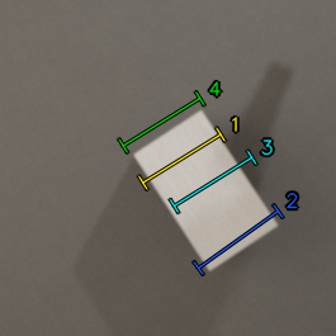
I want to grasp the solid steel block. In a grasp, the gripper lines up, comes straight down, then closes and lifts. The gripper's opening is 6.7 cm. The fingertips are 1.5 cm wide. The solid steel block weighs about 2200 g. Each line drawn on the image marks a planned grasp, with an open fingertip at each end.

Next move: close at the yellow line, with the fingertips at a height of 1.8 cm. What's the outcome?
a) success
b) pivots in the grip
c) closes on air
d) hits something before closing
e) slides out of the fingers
b
